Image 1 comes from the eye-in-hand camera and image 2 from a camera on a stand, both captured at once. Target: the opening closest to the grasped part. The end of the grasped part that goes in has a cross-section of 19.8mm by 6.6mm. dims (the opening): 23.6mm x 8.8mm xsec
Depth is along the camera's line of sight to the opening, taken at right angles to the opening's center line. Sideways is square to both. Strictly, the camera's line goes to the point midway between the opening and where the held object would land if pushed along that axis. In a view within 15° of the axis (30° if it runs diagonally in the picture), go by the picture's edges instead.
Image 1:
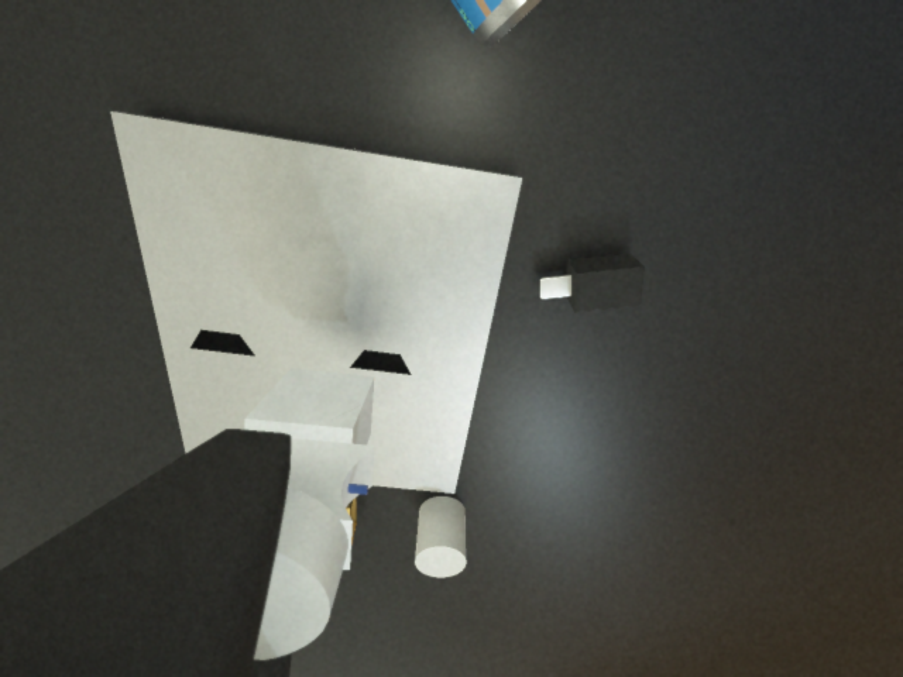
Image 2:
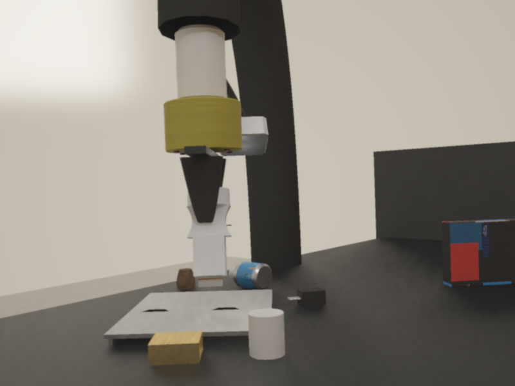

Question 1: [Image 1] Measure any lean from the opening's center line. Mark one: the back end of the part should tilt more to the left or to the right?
right

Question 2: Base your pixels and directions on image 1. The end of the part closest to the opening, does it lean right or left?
It leans right.

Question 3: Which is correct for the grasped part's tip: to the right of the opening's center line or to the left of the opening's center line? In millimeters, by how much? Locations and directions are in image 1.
11 mm left

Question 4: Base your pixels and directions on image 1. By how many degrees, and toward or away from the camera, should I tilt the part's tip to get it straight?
12 degrees, toward the camera.

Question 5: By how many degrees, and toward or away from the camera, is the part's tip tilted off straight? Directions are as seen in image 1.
12 degrees, away from the camera.
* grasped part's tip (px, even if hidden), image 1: [338, 390]
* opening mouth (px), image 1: [381, 361]
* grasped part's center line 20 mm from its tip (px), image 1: [322, 419]
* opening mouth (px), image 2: [225, 308]
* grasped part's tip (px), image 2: [210, 286]
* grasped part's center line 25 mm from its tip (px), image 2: [210, 255]
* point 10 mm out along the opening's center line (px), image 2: [225, 296]
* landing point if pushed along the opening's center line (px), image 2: [211, 309]
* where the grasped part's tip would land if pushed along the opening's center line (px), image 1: [350, 359]
